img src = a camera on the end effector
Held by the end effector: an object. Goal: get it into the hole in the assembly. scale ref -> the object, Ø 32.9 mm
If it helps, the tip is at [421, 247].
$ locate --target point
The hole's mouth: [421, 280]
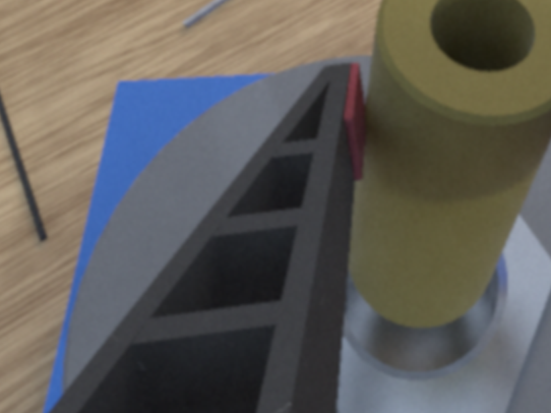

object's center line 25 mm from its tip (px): [436, 195]
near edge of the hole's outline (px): [417, 370]
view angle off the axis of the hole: 16°
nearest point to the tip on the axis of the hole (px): [421, 258]
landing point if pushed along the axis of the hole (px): [420, 269]
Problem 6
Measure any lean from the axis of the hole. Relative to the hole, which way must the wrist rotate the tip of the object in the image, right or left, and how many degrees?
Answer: Right, 6 degrees
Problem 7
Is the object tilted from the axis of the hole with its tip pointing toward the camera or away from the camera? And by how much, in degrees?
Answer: 4° toward
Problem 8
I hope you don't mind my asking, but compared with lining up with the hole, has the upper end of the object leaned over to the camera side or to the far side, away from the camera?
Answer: Far side
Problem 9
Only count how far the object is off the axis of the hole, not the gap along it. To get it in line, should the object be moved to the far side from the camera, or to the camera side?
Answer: To the camera side, 2.3 mm.
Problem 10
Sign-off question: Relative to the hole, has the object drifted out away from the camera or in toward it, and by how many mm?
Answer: Out away from the camera, 2.3 mm
